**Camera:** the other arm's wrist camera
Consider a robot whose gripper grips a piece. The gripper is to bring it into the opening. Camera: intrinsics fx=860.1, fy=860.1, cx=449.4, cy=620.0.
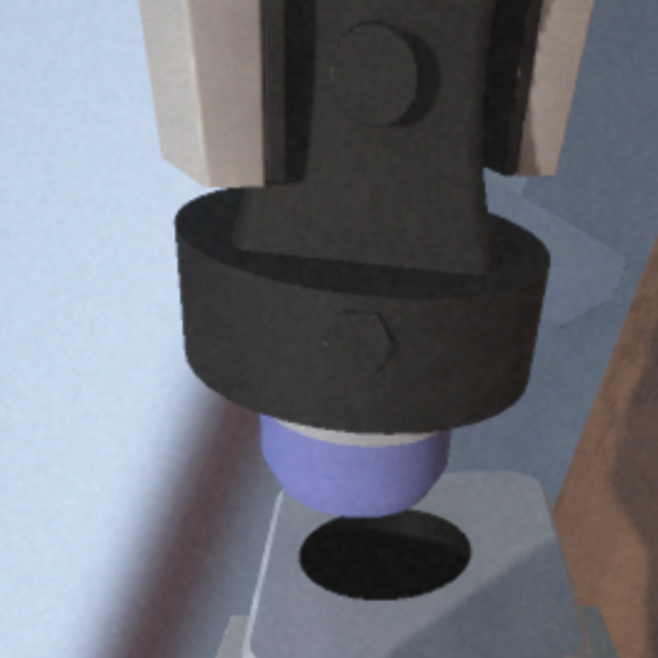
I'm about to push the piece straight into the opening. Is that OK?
No. Tilt the piece's tail end 6.3° left and 3.1° farther from the camera, pivoting on its tip. Shift the piece 3.6 mm right and 1.4 mm farther from the camera. Then push it straight in.

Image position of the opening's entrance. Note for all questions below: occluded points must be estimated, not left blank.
(385, 550)

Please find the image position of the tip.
(354, 475)

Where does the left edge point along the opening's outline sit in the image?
(298, 555)

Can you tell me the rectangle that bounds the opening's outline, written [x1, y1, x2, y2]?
[298, 508, 471, 600]

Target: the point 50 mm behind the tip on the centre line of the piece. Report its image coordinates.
(379, 21)

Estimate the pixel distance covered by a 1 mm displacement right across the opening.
7.0

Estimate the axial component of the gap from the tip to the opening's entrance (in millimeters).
12.9 mm

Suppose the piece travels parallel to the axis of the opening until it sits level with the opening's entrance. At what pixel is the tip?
(360, 557)
